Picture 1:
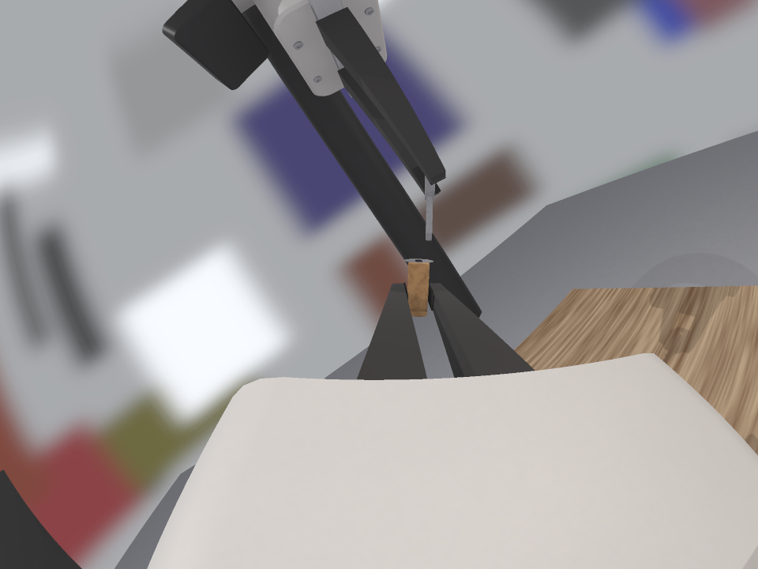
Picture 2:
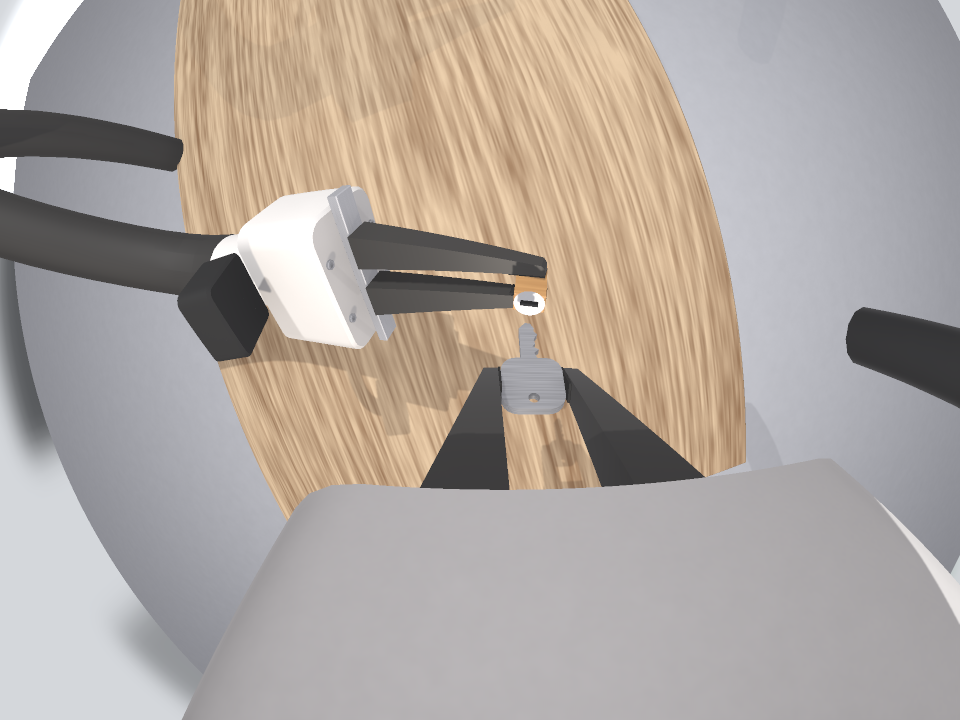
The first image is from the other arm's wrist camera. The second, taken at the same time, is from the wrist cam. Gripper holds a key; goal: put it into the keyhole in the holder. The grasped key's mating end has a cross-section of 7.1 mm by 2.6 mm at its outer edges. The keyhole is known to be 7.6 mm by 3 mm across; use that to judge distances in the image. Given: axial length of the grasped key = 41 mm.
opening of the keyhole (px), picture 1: (418, 260)
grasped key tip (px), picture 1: (428, 240)
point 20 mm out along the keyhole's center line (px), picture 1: (420, 215)
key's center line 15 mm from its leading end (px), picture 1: (429, 206)
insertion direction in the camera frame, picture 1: [-0.01, 0.98, 0.21]
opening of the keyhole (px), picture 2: (529, 303)
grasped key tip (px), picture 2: (526, 325)
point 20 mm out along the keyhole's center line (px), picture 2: (525, 337)
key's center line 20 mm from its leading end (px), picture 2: (530, 363)
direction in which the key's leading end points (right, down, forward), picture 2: [0.01, -0.76, 0.65]
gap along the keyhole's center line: 9.2 mm
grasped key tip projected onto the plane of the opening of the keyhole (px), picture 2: (528, 310)
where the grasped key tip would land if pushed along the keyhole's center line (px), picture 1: (427, 261)

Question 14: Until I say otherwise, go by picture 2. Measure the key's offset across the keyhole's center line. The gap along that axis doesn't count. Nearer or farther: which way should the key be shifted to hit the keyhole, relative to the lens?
Nearer

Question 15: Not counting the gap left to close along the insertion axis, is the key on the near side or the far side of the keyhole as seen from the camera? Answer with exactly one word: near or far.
far

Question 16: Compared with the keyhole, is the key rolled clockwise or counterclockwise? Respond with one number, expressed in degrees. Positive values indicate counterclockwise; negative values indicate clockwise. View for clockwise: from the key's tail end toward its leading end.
0

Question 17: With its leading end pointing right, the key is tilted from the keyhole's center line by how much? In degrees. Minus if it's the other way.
-8

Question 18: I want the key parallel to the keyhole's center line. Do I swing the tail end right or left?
left

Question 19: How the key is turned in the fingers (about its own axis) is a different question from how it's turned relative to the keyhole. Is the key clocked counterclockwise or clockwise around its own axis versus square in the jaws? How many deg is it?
0 degrees
